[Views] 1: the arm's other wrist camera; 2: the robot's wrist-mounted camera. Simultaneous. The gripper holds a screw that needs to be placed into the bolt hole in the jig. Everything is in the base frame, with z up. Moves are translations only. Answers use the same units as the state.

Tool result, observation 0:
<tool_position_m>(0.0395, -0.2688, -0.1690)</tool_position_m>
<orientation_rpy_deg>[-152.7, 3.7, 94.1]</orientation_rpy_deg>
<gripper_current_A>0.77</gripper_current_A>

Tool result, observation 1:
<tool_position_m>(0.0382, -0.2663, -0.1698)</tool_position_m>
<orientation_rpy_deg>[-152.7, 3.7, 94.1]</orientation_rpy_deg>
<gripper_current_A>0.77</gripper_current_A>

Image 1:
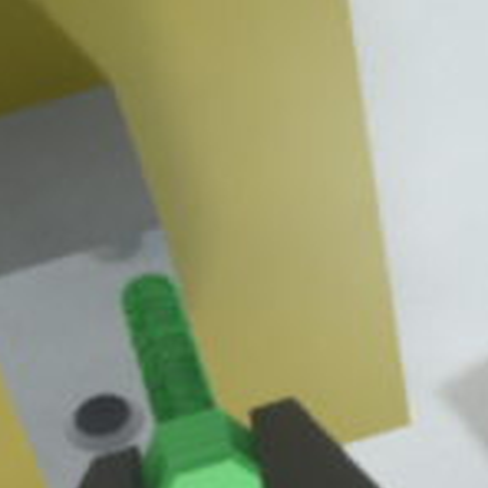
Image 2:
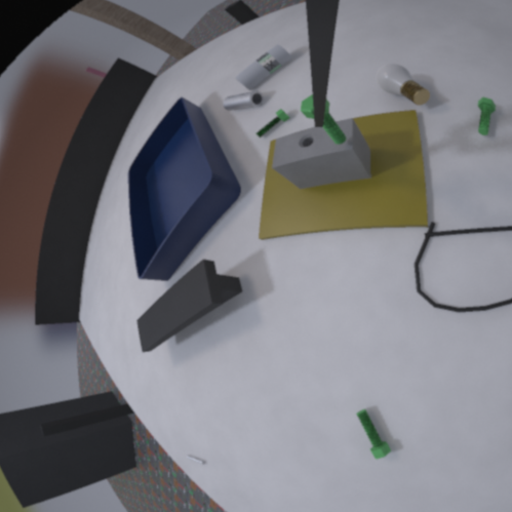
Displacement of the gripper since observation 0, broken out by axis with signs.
(-0.0013, 0.0025, -0.0008)
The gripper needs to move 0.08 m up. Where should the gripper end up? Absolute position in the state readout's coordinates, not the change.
(0.0382, -0.2663, -0.0898)
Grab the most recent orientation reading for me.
[-152.7, 3.7, 94.1]
